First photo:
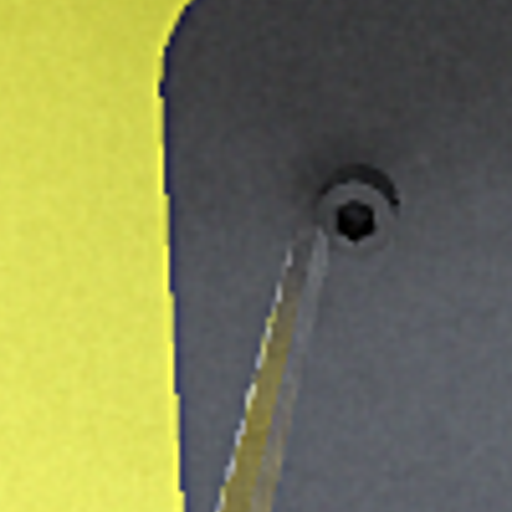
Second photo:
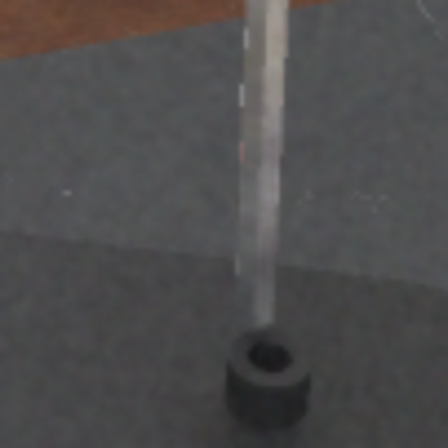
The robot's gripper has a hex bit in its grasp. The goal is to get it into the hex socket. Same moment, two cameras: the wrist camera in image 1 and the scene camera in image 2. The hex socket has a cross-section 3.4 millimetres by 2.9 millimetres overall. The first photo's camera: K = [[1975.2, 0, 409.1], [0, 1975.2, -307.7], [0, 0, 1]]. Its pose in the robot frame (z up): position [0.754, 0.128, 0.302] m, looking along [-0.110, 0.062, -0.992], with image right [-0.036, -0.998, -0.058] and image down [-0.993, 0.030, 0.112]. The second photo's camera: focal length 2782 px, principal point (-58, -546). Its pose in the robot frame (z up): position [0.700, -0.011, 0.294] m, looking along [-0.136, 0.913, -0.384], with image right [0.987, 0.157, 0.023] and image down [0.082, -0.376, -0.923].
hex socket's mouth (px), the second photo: (269, 357)
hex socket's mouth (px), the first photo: (354, 220)
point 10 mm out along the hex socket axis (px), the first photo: (342, 276)
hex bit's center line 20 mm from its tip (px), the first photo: (277, 378)
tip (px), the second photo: (253, 316)
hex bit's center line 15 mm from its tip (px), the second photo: (261, 135)

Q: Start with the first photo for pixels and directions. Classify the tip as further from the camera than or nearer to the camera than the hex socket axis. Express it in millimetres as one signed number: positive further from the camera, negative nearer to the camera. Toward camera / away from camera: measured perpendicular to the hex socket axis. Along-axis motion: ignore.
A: +2

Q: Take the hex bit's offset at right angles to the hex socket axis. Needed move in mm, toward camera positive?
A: 2 mm
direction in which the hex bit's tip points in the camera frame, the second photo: [0.01, 0.92, 0.38]
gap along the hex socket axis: 1 mm
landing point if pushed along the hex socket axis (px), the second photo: (252, 324)

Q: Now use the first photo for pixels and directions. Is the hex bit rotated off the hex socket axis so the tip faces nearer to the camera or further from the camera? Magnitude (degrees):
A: 2° nearer

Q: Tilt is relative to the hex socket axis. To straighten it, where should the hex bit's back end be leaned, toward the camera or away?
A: It should be leaned toward the camera.
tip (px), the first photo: (311, 242)
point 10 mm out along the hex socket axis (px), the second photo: (280, 237)
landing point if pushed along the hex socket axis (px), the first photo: (312, 239)
